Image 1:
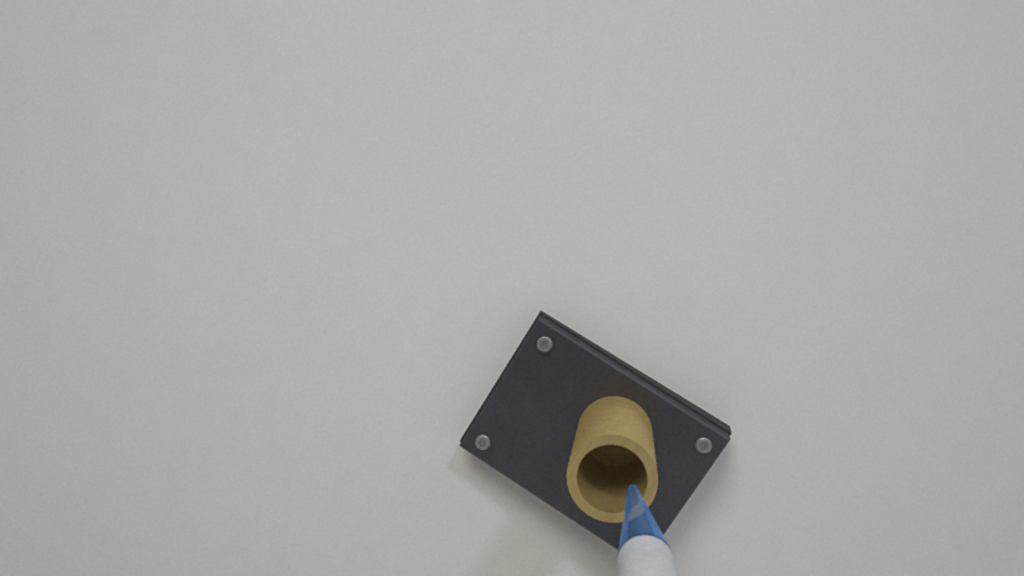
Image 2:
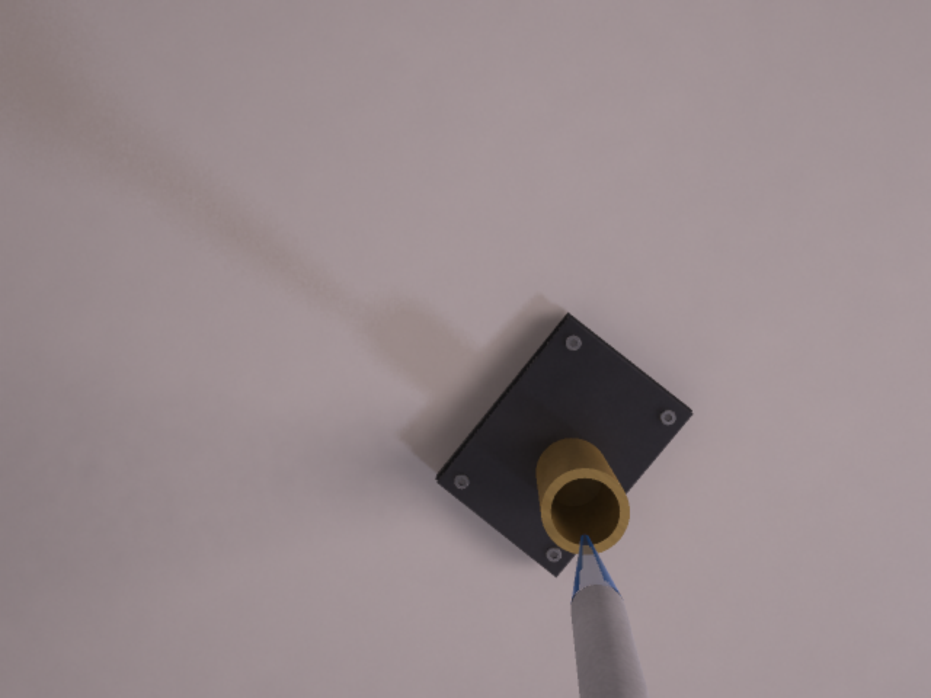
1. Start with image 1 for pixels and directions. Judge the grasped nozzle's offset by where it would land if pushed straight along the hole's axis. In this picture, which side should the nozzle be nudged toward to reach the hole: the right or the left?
It should be nudged toward the left.

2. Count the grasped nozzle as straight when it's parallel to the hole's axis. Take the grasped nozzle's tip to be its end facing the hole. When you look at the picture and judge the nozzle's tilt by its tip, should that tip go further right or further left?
The tip should go further right.
